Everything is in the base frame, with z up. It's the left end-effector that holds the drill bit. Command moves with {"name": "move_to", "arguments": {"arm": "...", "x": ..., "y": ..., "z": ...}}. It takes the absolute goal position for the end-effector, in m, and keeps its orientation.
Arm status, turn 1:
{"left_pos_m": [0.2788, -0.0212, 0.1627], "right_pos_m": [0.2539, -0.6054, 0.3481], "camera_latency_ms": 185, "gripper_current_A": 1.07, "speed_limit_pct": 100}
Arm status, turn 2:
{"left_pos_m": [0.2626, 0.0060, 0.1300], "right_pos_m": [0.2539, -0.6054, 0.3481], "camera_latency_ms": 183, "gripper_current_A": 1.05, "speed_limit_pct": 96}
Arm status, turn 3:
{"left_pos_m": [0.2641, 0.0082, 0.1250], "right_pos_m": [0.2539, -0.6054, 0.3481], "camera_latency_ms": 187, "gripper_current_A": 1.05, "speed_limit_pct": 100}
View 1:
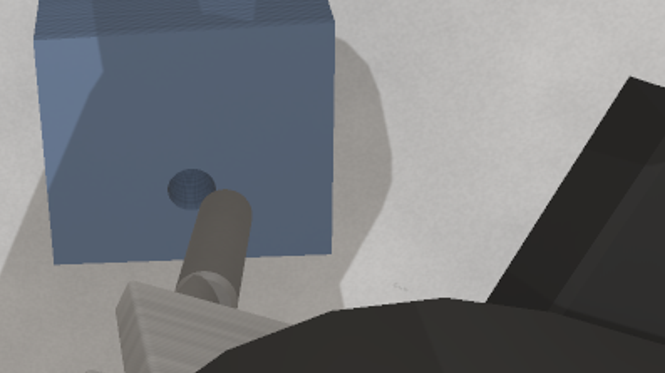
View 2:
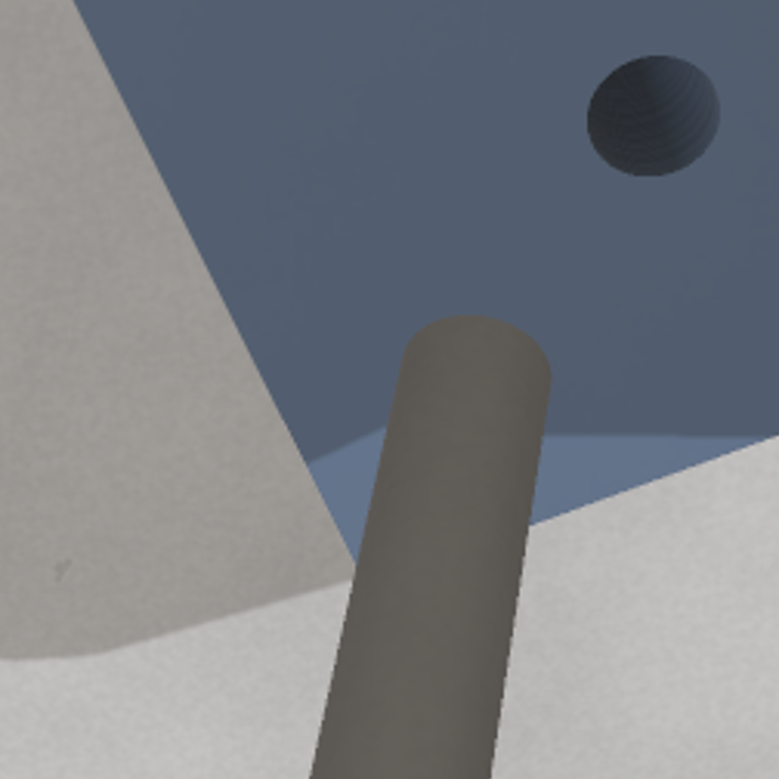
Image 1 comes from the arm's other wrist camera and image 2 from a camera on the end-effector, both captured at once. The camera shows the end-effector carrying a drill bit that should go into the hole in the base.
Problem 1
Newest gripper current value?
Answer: 1.05 A
